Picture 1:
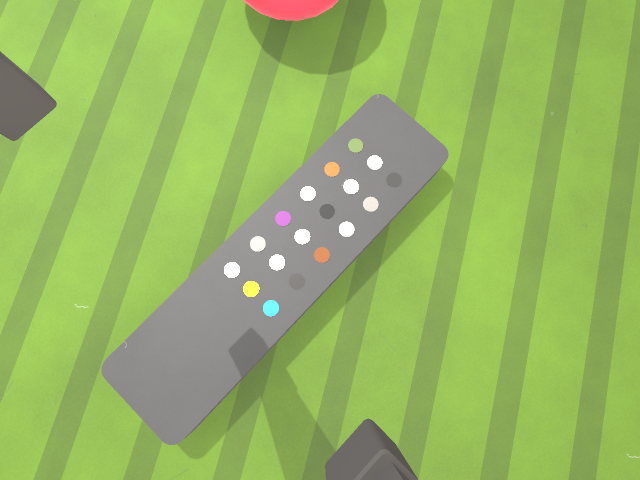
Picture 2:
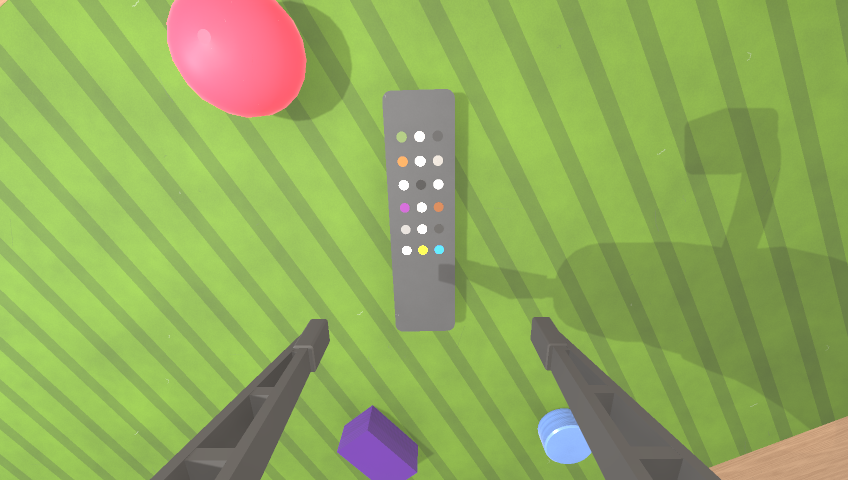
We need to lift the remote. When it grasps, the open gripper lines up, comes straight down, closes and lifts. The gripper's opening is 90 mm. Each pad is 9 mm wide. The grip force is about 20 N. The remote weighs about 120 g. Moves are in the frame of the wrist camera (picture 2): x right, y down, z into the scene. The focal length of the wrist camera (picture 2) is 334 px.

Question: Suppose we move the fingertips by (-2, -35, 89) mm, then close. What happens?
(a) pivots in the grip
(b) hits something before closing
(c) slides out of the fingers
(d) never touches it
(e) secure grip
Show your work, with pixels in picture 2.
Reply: Open fingertips: (361, 248) and (487, 246)
Their height above the table: 27 mm
Way in: clear.
Between the pads: nothing. They close 7 mm short of it.
Answer: d
